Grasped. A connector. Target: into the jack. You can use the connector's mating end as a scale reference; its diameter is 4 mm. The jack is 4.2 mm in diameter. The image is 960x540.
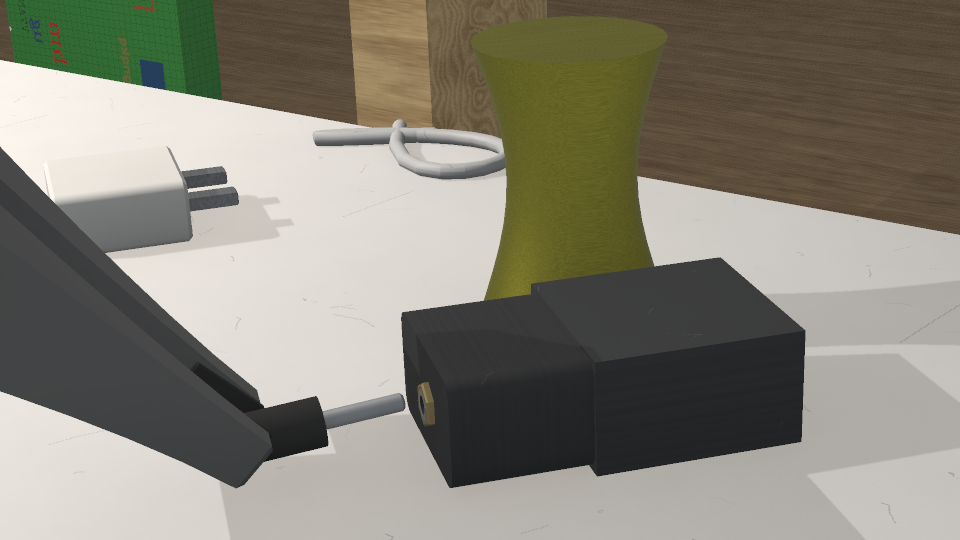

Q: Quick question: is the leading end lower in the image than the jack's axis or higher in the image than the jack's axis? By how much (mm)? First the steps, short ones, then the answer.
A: Leading end at (403, 401), jack at (422, 405)
Gap along the axis ≈ 3.6 mm
Pushed straight in, it lands at (420, 398)
Its miss has a component of 6.6 px up in the image
Scale that way ≈ 4.7 px/mm
Offset = 6.6 / 4.7 = 1.4 mm
So: higher, 1.4 mm
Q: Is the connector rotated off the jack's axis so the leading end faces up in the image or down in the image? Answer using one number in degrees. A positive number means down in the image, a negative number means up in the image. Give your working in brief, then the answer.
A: Leading end at (403, 401)
20 mm back along its center line: (312, 423)
If it were straight, that would be at (311, 415)
The difference has a component of 7.9 px down in the image
At about 4.77 px/mm, that's 7.9 / 4.77 = 1.7 mm
Its tail end leans asin(1.7 / 20) = 5° that way, so its leading end points up in the image
So: -5
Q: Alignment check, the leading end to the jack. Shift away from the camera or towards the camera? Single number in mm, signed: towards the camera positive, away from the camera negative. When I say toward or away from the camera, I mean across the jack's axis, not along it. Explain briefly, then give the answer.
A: Leading end at (403, 401), jack at (422, 405)
Gap along the axis ≈ 3.6 mm
Pushed straight in, it lands at (420, 398)
Its miss has a component of 0.9 px away from the camera
Scale that way ≈ 0.84 px/mm
Offset = 0.9 / 0.84 = 1.1 mm
So: 1.1
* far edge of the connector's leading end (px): (402, 401)
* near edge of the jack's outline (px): (424, 404)
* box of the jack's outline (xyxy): [420, 395, 424, 414]
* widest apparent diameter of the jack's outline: 20 px
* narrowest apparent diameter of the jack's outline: 4 px
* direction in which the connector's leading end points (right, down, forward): [0.95, -0.21, 0.23]
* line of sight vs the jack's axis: 80°
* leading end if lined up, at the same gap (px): (405, 407)
